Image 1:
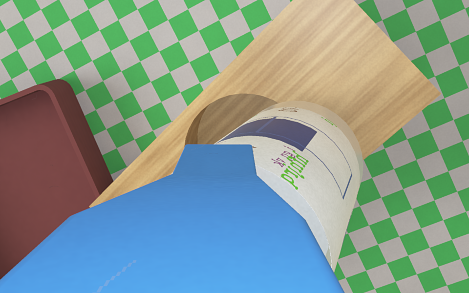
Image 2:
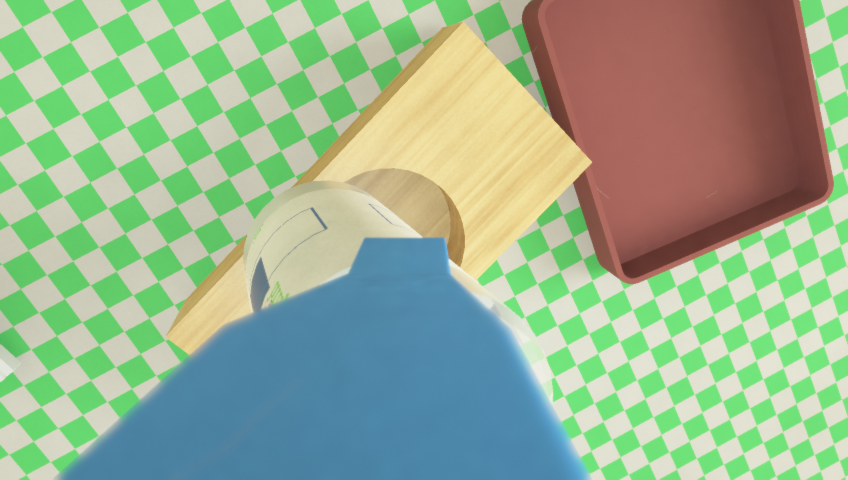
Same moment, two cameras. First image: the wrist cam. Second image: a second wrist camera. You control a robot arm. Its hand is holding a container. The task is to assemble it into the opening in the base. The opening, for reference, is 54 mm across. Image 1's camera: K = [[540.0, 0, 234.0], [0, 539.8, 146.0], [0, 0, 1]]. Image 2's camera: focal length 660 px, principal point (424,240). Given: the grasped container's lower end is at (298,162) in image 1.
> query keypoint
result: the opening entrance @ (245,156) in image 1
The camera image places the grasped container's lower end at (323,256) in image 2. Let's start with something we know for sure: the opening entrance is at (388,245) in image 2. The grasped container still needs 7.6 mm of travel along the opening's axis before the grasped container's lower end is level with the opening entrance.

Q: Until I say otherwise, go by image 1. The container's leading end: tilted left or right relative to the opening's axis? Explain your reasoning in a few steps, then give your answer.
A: Leading end at (298,162)
30 mm back along its center line: (281,185)
If it were straight, that would be at (294,187)
The difference has a component of 12.6 px left
At about 2.86 px/mm, that's 12.6 / 2.86 = 4.4 mm
Its rear end leans asin(4.4 / 30) = 8° that way, so its leading end points right
Final answer: Right
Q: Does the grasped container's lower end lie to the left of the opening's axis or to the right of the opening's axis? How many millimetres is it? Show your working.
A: Leading end at (298,162), opening at (245,156)
Gap along the axis ≈ 7.6 mm
Pushed straight in, it lands at (299,157)
Its miss has a component of 51.3 px right
Scale that way ≈ 2.38 px/mm
Offset = 51.3 / 2.38 = 21.6 mm
Final answer: Right, 21.6 mm
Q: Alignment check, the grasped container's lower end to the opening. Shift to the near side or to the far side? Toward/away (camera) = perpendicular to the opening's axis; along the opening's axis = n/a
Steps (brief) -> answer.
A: Image 1: leading end at (298,162), opening at (245,156)
Image 2: leading end at (323,256), opening at (388,245)
Let g be the gap along the axis, d the offset away from image 1's camera, and s the offset to the right in image 1
s ≈ 21.5 mm
In image 1 it looks -7.4 mm out along the axis: 0.31 g + 0.94 d - 0.15 s = -7.4
In image 2 it looks -4.9 mm out along the axis: 0.29 g - 0.76 d - 0.58 s = -4.9
Solving: g = 7.8 mm, d = -7.0 mm
Final answer: Far side
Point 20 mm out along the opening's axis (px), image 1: (238,170)
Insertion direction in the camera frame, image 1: [0.16, -0.26, 0.95]
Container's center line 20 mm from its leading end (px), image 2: (334,274)
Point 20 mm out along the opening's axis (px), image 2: (395,262)
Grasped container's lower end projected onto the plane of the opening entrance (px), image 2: (322,250)
